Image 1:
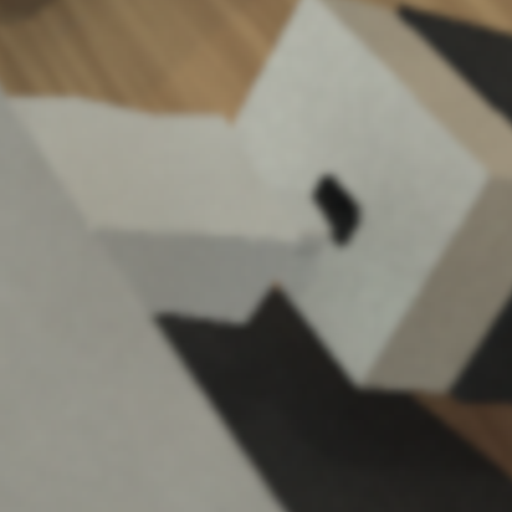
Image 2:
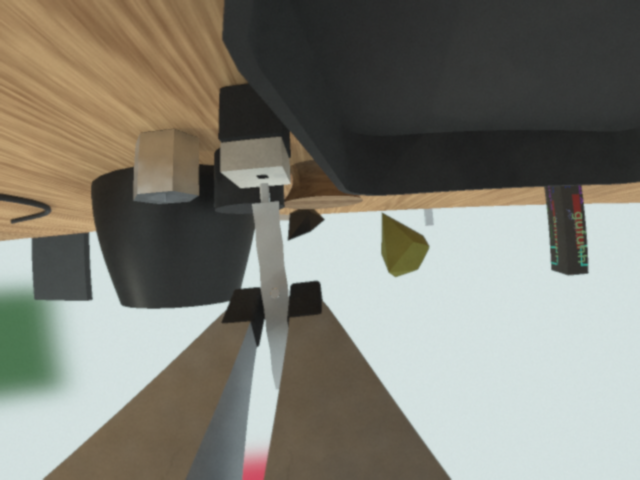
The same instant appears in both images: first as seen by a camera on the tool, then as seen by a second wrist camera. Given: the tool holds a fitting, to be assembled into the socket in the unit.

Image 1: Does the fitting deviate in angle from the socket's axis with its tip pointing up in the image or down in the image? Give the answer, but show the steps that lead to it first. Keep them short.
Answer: Tip at (309, 222)
10 mm back along its center line: (182, 213)
If it were straight, that would be at (184, 203)
The difference has a component of 10.8 px down in the image
At about 16.83 px/mm, that's 10.8 / 16.83 = 0.6 mm
Its back end leans asin(0.6 / 10) = 3° that way, so its tip points up in the image
So: Up
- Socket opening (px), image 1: (334, 209)
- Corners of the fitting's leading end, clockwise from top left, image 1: (303, 185), (334, 233), (315, 261), (284, 212)
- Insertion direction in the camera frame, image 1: [0.83, 0.24, 0.51]
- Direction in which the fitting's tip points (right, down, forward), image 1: [0.84, 0.18, 0.52]
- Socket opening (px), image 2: (262, 176)
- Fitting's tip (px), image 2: (264, 184)
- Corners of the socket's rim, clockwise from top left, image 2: (255, 175), (266, 174), (269, 178), (258, 179)
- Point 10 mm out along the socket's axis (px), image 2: (264, 212)
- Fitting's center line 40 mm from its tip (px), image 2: (280, 331)
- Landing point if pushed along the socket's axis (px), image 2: (263, 175)
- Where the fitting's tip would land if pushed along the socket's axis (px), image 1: (340, 227)

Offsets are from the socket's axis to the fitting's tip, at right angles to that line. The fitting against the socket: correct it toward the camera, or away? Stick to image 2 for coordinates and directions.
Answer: away
